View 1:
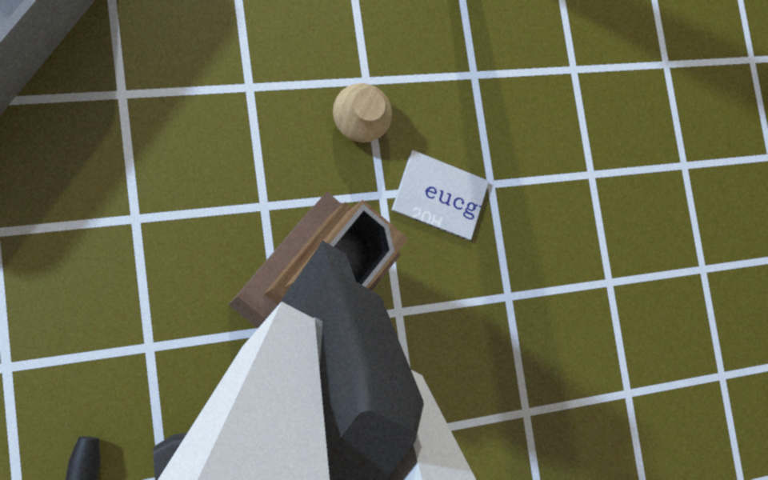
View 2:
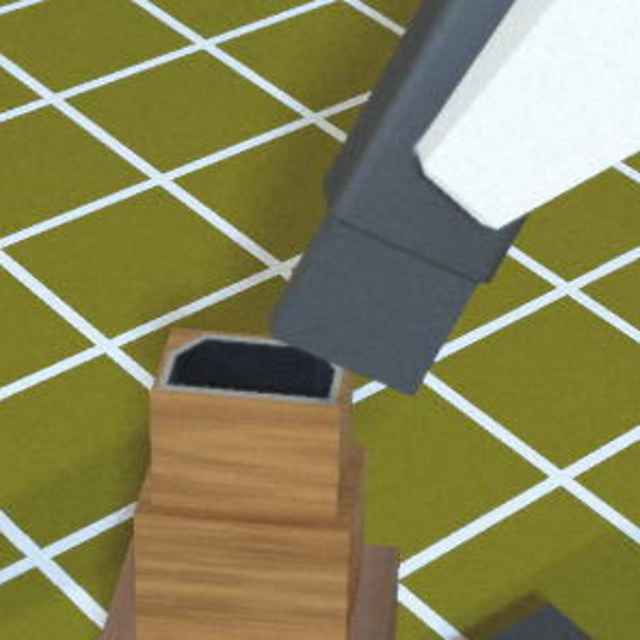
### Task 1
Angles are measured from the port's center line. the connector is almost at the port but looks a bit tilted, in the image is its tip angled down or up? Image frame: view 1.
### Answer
its tip is angled up.
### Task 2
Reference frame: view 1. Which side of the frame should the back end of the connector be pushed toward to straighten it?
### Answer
Right
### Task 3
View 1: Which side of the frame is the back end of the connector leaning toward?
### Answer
Left
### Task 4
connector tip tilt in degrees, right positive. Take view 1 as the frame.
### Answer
2
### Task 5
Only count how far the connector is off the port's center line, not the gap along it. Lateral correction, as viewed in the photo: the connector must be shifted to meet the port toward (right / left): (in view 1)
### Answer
Right
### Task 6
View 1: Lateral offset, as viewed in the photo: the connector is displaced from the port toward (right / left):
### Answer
Left
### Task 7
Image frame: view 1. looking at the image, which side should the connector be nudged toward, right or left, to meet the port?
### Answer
right
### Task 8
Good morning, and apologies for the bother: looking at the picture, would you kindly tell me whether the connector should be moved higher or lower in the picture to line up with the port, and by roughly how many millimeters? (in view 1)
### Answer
Higher, by 7 mm
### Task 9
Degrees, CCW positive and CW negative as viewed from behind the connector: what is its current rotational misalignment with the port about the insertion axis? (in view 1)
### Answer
10°
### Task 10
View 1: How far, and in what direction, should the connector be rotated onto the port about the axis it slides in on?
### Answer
10 degrees clockwise
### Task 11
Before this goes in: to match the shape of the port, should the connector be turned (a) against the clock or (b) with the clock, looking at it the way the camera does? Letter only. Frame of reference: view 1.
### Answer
b
